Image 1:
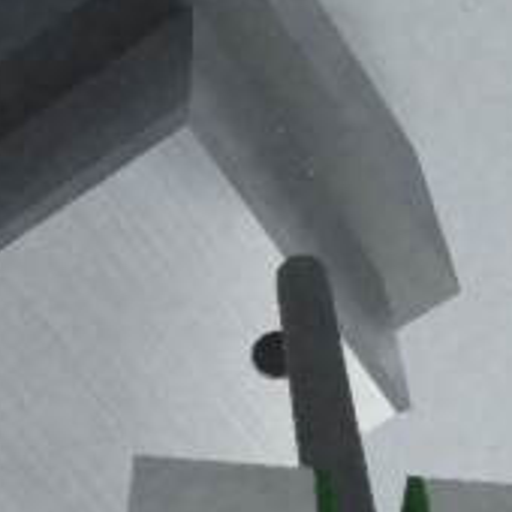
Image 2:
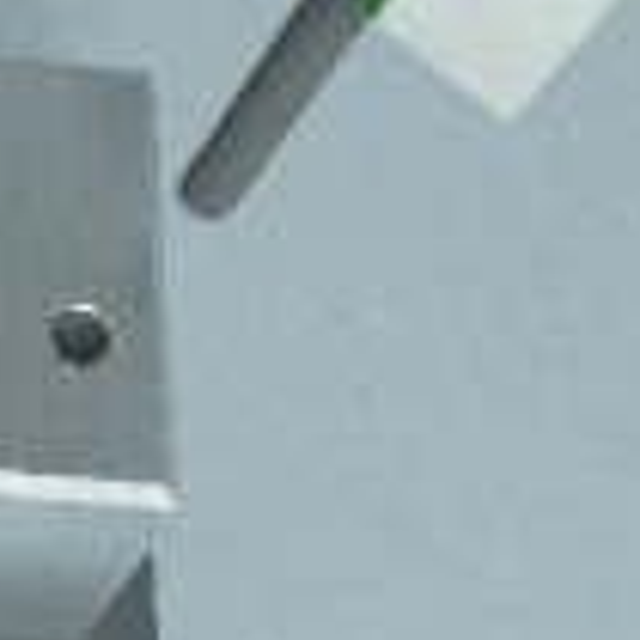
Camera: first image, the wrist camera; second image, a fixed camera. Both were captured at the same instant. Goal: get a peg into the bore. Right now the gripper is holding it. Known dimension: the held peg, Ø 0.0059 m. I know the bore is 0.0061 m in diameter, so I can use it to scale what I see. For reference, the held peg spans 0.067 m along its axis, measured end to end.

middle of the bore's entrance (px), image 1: (277, 355)
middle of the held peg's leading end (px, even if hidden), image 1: (301, 276)
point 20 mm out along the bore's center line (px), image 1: (284, 441)
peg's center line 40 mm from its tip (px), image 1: (333, 473)
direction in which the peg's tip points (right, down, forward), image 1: [-0.02, -0.55, 0.84]
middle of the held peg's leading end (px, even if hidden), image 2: (205, 196)
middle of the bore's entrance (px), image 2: (80, 336)
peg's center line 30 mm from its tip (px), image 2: (301, 57)
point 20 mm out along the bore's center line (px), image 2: (133, 249)
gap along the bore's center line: 10.2 mm
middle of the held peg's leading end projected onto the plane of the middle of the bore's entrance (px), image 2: (176, 241)
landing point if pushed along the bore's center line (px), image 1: (296, 238)
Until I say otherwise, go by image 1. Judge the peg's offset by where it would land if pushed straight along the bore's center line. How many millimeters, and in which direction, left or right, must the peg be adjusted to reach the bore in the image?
3.6 mm, left
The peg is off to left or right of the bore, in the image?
Right
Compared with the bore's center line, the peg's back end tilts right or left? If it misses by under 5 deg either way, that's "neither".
neither
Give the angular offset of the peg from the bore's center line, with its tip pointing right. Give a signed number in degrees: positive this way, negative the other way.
-1
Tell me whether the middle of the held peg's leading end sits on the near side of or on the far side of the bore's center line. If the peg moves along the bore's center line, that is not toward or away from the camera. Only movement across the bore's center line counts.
near side
